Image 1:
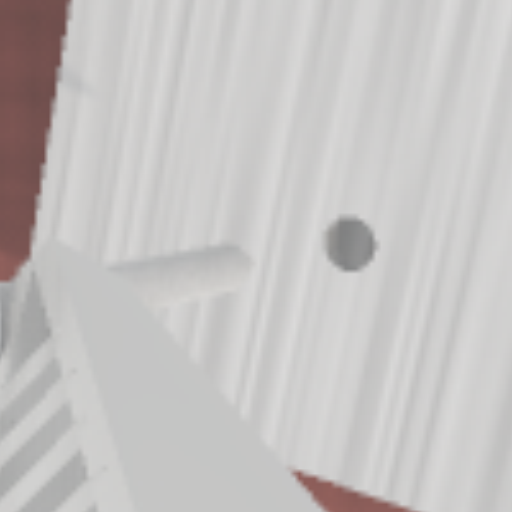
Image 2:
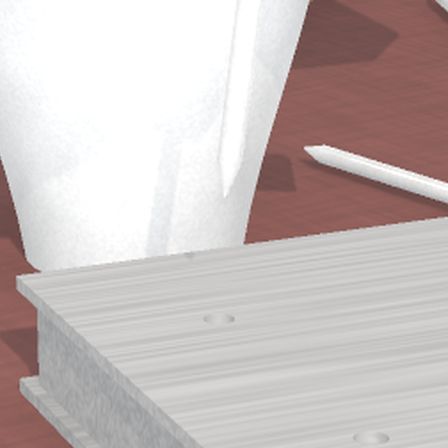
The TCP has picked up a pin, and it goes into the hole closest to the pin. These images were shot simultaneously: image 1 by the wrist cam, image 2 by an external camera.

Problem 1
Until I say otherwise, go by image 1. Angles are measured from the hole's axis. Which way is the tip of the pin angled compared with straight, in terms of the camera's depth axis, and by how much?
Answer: Away from the camera, 6°

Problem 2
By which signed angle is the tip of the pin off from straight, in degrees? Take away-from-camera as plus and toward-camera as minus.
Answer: +6°

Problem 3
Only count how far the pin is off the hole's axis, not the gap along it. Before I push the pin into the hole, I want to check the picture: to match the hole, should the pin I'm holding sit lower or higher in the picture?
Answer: lower

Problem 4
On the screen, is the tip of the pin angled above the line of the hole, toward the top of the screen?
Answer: No

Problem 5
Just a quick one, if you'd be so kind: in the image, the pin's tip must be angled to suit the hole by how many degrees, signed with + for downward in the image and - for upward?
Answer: -3°
